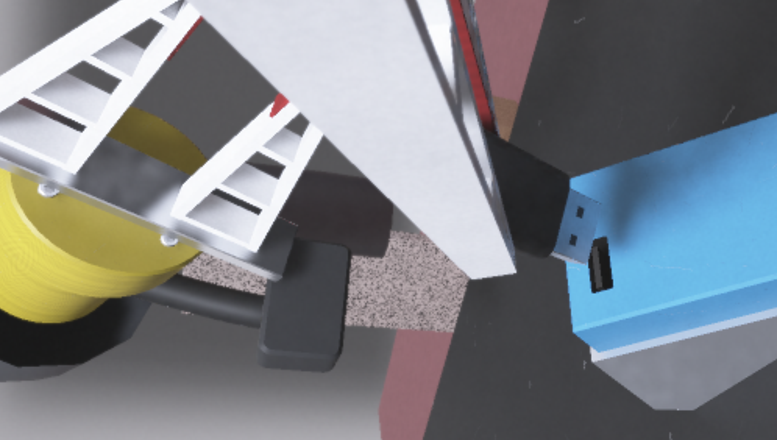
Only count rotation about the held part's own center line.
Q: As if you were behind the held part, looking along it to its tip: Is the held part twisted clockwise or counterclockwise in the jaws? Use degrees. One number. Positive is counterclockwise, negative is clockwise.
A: -28
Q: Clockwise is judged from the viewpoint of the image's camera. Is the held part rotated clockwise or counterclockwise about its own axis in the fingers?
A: Clockwise
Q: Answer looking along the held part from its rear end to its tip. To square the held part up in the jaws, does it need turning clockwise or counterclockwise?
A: Counterclockwise
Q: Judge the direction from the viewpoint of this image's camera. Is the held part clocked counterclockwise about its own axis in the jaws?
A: No
